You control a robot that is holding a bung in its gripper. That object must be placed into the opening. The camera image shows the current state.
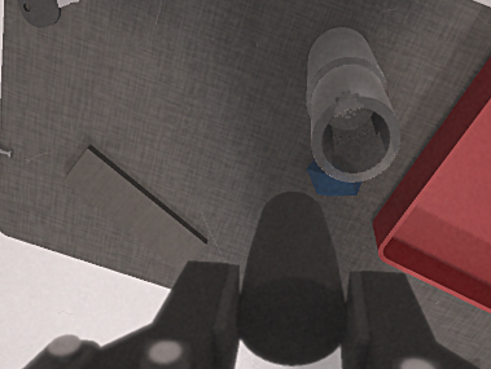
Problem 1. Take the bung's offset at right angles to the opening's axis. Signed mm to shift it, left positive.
-19.1 mm
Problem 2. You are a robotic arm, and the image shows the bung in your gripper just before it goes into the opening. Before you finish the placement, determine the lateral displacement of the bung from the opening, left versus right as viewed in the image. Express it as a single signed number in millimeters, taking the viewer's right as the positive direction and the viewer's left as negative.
-19.1 mm
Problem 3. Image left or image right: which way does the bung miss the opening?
Image left
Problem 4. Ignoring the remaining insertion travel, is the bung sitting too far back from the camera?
Yes.
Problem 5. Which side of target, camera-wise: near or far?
Far.
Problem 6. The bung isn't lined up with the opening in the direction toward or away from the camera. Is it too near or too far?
Too far
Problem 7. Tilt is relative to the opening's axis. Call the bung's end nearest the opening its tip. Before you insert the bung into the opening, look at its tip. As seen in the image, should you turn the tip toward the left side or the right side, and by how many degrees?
The right side, 2 degrees
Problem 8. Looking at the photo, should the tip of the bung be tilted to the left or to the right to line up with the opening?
To the right.
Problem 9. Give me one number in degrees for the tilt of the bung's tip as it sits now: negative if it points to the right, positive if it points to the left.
+2°
